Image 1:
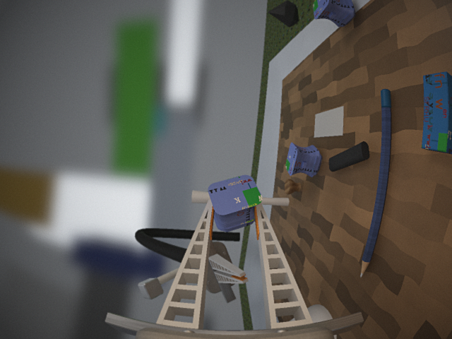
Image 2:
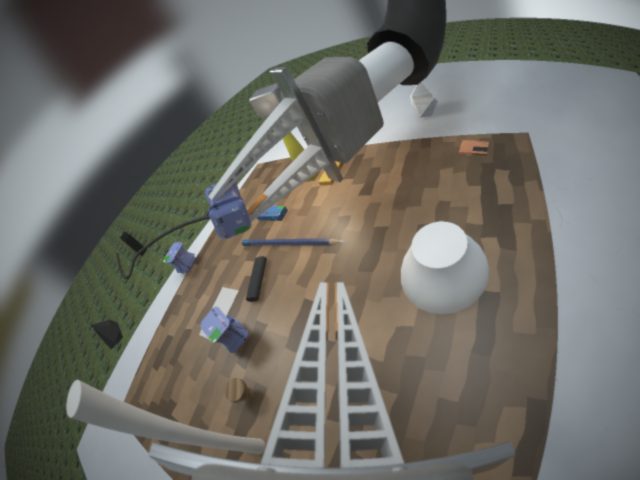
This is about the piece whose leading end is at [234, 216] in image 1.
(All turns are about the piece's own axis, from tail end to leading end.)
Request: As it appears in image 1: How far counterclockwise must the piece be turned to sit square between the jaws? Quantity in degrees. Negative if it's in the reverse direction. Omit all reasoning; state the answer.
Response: -19
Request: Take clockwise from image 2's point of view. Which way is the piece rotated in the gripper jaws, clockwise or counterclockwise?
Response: clockwise
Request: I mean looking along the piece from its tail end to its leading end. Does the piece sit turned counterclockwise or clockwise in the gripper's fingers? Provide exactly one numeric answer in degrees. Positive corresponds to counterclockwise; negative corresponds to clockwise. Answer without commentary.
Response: 19
